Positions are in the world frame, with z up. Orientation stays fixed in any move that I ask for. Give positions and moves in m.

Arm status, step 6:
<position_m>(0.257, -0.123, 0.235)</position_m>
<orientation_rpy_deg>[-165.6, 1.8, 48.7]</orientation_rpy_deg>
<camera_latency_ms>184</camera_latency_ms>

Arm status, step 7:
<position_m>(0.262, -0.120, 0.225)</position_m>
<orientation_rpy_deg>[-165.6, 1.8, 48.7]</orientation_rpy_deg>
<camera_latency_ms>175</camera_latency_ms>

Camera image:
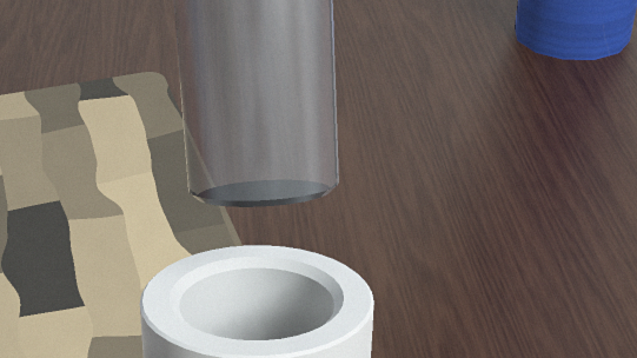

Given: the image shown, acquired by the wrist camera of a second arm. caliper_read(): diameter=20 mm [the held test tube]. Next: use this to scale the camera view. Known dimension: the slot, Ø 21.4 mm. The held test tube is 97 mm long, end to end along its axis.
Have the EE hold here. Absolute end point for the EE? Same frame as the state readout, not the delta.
(0.262, -0.120, 0.225)
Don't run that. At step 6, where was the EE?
(0.257, -0.123, 0.235)
